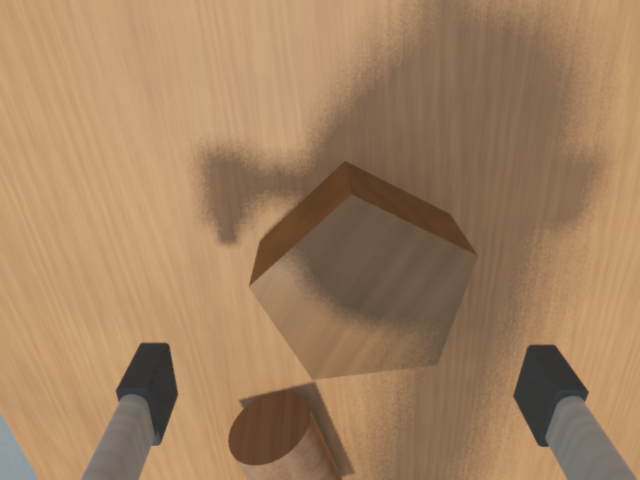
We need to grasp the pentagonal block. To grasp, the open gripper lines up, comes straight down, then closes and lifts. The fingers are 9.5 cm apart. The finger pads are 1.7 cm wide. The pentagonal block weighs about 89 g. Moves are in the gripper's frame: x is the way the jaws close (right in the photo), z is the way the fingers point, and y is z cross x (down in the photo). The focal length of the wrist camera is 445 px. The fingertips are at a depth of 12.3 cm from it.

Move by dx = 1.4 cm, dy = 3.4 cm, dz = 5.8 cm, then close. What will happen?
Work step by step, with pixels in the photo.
Open fingertips: (255, 332) and (478, 333)
Their height above the table: 1.7 cm
Way in: clear.
The fingers overlap it by 1.8 cm from their tips.
Width at the pads: 5.9 cm
Once gripped, the pads press on it about 20° from head-on.
Weight: about 89 g
Center of mass: (361, 276), 2.9 cm horizontally from the middle of where it's gripped
The pads can hold that.
Answer: It's held firmly, and lifts cleanly.

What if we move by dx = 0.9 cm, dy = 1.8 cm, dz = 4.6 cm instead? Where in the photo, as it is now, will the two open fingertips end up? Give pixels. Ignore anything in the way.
(239, 318) and (484, 319)

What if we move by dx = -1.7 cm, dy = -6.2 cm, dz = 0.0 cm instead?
(51, 146) and (502, 151)
